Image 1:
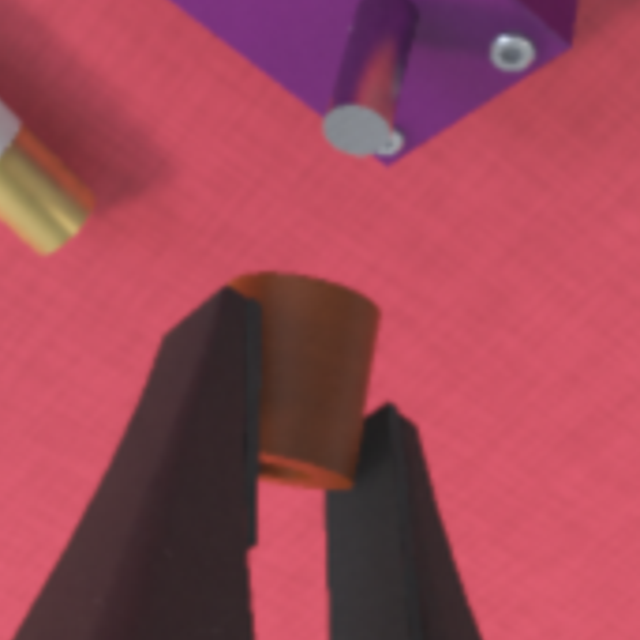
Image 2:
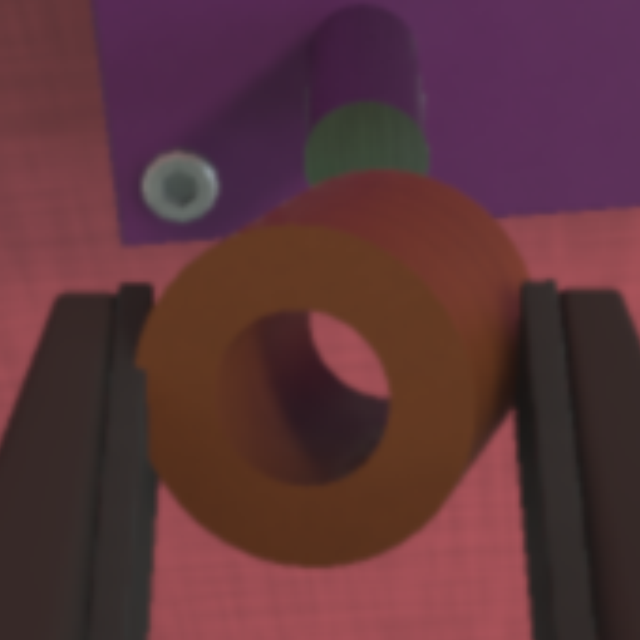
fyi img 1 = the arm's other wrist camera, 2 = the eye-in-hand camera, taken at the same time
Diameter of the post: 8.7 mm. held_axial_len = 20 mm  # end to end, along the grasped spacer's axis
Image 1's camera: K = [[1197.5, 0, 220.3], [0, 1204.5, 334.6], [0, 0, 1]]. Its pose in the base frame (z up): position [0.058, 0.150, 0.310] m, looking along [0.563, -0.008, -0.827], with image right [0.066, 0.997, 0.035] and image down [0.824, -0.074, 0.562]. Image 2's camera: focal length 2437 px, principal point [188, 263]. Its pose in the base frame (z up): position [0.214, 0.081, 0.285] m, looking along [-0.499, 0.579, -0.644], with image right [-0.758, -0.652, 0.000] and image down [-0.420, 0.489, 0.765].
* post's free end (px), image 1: [356, 131]
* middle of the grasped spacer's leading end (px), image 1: [303, 299]
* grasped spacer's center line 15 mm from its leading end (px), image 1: [279, 427]
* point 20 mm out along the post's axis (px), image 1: [324, 251]
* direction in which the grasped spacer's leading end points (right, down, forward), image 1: [0.19, -0.94, 0.26]
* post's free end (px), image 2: [366, 160]
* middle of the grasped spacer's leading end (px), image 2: [386, 320]
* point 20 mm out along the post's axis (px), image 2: [371, 275]
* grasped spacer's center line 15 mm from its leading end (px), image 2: [324, 377]
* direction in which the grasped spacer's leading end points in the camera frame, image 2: [0.30, -0.18, 0.94]
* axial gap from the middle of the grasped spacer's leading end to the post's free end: 28 mm
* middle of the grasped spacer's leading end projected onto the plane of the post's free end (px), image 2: [377, 154]
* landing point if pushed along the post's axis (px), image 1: [349, 129]

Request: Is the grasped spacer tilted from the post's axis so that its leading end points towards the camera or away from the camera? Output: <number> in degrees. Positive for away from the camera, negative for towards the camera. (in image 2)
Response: 13

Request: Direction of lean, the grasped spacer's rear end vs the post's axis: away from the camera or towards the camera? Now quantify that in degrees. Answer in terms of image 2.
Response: towards, 13°

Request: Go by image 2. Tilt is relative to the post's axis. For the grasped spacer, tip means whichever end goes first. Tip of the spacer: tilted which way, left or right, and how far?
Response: 13° to the right

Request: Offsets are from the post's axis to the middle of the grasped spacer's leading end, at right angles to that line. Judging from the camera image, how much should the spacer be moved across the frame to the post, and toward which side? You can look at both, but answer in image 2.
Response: 1 mm toward the left

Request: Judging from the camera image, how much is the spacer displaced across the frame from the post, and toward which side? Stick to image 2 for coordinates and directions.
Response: 1 mm toward the right
